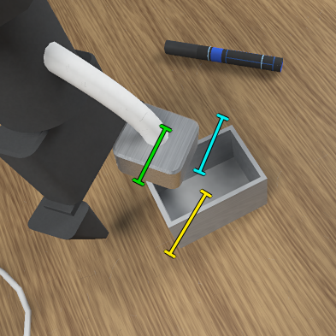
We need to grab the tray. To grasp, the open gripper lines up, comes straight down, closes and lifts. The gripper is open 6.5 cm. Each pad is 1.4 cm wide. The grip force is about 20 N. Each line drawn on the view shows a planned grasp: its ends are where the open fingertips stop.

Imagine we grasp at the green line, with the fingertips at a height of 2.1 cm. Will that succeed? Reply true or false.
false
